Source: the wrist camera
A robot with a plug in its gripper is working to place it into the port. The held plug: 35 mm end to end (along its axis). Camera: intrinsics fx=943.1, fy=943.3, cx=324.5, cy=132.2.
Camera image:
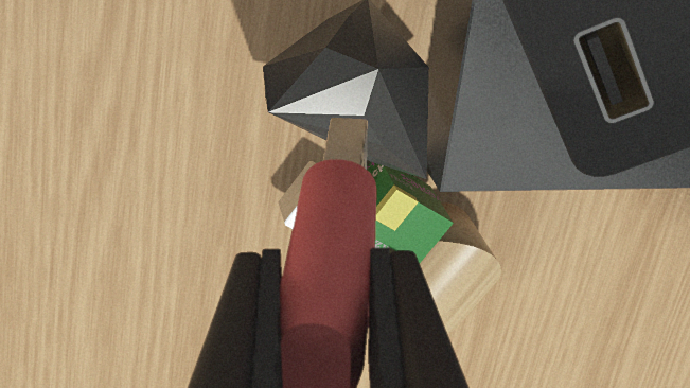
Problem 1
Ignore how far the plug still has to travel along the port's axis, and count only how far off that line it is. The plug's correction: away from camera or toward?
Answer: Toward the camera.

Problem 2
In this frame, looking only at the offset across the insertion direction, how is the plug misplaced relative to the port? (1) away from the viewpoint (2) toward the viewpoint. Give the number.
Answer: 1

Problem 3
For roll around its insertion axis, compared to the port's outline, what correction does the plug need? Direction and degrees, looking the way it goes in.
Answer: Counterclockwise 26°

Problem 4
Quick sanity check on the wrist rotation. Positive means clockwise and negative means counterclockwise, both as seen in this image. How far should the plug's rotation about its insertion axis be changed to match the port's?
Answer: -26°

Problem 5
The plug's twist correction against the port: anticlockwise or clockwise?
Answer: The twist correction is anticlockwise.

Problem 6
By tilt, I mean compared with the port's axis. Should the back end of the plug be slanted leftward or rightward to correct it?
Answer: It should be slanted rightward.

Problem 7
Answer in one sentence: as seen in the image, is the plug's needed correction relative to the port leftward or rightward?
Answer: Its needed correction is rightward.

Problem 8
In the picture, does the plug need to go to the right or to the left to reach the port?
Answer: It needs to go to the right.

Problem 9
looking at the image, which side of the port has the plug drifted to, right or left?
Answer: left
